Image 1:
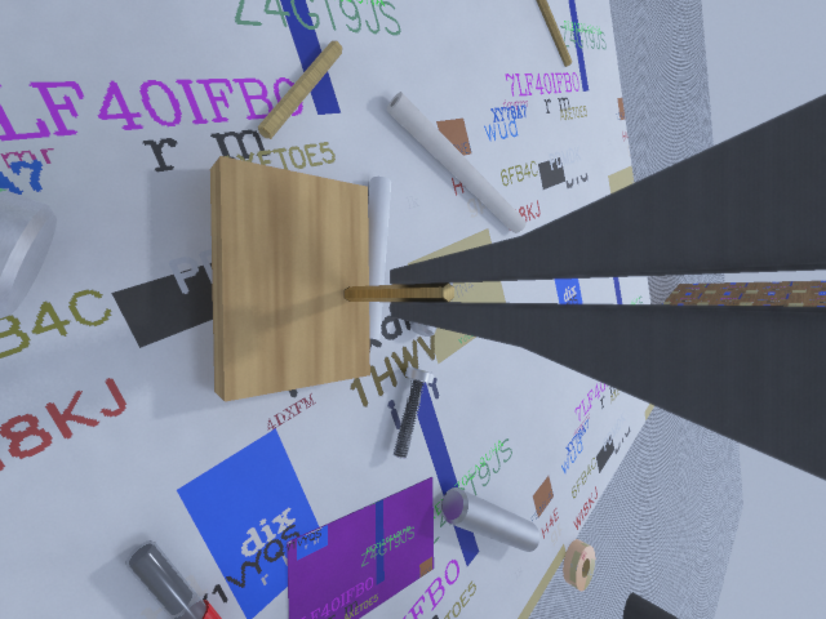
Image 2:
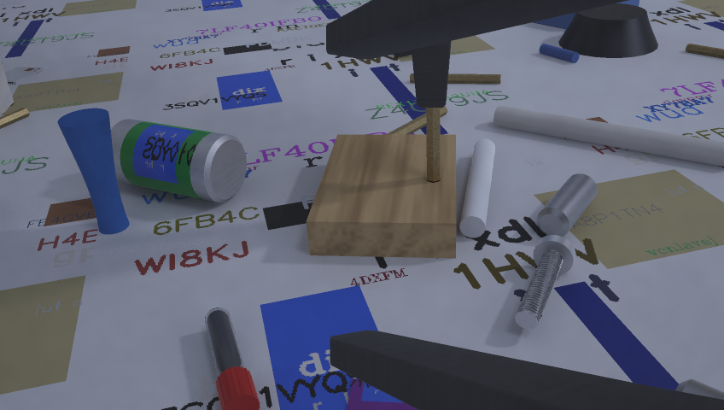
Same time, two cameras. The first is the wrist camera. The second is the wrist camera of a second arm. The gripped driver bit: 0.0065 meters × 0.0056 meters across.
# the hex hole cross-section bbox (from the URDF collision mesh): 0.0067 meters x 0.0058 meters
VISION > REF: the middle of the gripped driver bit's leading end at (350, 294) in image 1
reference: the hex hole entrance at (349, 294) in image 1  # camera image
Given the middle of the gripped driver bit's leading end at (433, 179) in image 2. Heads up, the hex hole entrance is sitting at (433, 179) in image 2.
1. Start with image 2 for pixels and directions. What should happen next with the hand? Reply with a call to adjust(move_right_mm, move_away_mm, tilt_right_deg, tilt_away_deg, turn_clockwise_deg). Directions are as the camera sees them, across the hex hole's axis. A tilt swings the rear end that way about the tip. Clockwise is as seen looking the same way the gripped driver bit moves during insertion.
adjust(0.0, 0.0, 0, 0, 0)
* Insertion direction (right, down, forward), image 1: [-0.63, 0.00, 0.77]
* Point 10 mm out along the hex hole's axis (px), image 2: (433, 159)
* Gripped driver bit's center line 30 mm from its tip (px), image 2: (433, 115)
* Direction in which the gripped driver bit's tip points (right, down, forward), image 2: [0.05, 0.87, 0.50]
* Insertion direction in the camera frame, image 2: [0.05, 0.86, 0.50]
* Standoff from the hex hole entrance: 0.2 mm
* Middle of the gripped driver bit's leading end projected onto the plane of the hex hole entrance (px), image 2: (433, 179)
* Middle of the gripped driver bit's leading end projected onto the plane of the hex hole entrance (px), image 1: (349, 294)
